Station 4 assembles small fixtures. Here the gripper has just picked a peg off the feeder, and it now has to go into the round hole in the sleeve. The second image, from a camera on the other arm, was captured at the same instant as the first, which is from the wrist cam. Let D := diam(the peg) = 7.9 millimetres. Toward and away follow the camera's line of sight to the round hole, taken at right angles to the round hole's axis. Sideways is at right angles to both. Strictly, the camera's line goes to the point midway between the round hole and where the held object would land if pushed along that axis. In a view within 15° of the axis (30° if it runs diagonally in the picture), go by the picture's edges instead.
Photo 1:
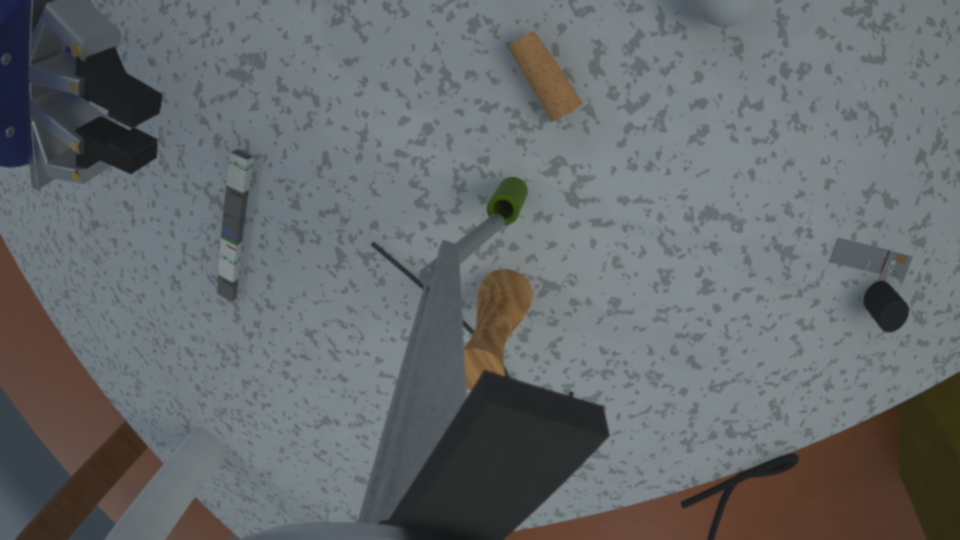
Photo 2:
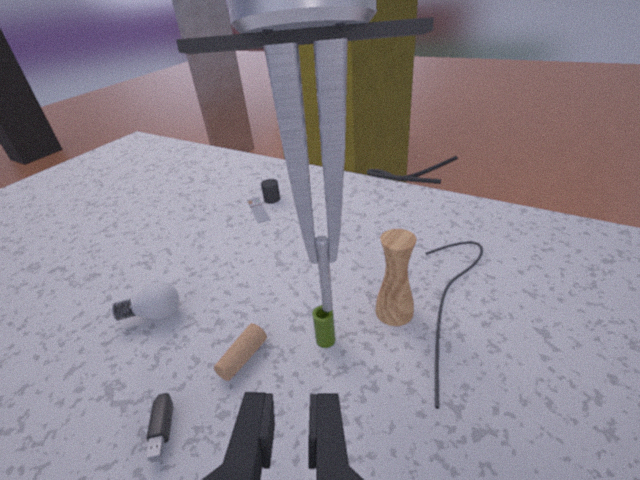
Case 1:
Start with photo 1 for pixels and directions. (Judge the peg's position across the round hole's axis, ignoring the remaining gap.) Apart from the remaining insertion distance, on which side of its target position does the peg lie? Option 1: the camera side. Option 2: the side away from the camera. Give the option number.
2

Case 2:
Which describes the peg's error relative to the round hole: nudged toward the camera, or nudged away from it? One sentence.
It's nudged away from the camera.

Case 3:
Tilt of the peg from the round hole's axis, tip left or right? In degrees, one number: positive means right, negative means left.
10

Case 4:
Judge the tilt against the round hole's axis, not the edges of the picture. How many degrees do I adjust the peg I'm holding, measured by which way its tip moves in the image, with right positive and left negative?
-10°
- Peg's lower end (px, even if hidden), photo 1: (497,220)
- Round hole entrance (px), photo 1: (502,210)
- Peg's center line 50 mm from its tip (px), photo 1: (455,255)
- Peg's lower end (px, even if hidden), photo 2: (327,307)
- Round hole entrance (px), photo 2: (322,312)
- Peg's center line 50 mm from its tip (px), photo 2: (323,264)
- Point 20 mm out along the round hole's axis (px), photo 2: (320,293)
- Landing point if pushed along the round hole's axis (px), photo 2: (328,312)
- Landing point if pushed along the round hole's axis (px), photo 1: (499,217)

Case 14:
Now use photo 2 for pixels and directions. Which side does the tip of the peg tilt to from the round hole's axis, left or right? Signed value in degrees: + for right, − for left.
0
